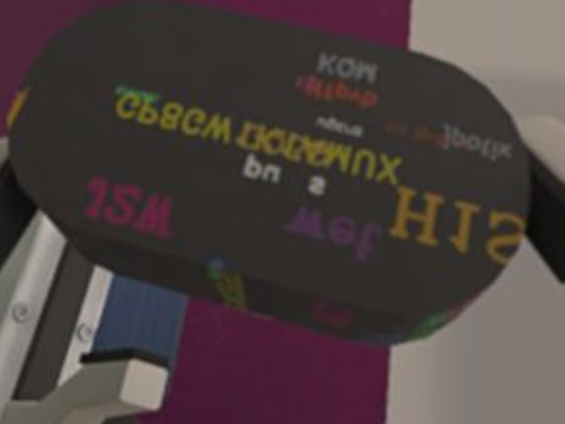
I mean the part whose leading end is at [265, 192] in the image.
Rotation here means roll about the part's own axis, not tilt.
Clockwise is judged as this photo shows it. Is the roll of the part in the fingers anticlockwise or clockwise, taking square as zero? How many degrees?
17.7° clockwise
